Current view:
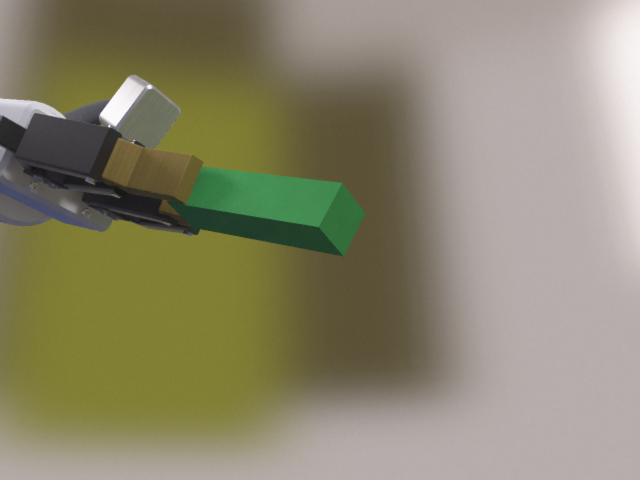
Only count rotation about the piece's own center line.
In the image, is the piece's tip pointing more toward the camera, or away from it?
toward
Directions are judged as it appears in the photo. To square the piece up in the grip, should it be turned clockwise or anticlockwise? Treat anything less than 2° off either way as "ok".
anticlockwise
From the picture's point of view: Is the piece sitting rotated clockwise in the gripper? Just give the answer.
yes
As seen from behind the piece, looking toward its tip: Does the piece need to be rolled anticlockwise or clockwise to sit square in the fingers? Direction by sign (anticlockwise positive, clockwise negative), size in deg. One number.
-12
